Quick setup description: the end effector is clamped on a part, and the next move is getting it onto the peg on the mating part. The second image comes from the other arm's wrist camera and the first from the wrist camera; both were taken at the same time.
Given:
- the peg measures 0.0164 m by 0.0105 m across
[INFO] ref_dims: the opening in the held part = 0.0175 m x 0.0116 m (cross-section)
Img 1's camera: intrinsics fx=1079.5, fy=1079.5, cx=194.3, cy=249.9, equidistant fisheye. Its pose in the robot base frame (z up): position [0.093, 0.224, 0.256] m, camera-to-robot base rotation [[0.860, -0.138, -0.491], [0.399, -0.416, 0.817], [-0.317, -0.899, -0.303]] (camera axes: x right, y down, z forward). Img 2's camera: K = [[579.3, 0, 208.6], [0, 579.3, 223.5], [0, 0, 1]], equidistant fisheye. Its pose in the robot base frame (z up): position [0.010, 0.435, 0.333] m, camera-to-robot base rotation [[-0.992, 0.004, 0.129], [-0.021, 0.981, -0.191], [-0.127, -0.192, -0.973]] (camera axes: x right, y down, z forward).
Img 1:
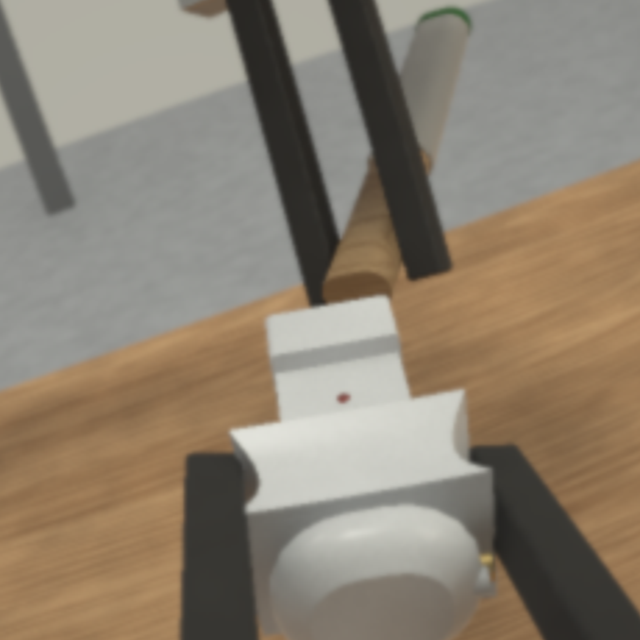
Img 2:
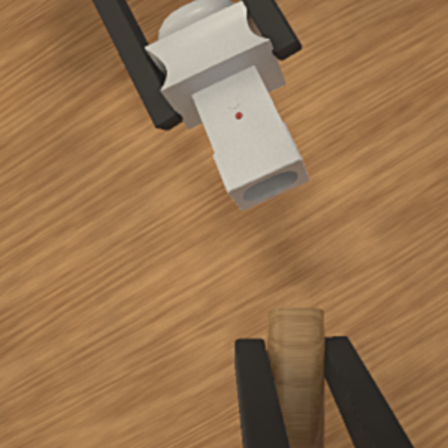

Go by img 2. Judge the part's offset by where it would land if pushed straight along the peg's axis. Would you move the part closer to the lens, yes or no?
No
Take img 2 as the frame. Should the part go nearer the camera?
No
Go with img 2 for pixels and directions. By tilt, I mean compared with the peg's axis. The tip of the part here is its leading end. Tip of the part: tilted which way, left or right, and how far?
21° to the right
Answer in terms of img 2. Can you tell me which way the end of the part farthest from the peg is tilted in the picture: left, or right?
Left
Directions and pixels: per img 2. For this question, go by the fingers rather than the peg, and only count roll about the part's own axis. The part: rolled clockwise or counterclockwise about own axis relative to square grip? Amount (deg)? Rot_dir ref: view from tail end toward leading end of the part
counterclockwise, 11°
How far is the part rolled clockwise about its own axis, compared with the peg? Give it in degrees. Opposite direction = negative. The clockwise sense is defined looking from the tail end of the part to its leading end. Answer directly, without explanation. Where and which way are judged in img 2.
14
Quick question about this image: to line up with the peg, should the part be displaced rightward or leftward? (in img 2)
It should be displaced rightward.
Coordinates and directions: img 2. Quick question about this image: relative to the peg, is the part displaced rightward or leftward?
It's displaced leftward.
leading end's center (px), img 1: (332, 342)
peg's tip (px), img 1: (357, 292)
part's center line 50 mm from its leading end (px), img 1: (366, 526)
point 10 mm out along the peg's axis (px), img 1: (347, 321)
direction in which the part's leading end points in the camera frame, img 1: [0.00, -0.49, 0.87]
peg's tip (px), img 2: (296, 311)
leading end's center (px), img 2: (270, 186)
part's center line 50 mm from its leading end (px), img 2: (214, 60)
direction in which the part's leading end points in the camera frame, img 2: [0.32, 0.86, -0.39]
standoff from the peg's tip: 34 mm
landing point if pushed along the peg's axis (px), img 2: (270, 300)
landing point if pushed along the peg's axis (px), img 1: (368, 238)
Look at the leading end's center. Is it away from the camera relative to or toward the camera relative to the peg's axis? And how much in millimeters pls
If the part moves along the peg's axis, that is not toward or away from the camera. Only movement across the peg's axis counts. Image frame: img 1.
toward, 15 mm
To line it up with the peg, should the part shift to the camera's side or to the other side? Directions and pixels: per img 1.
the other side
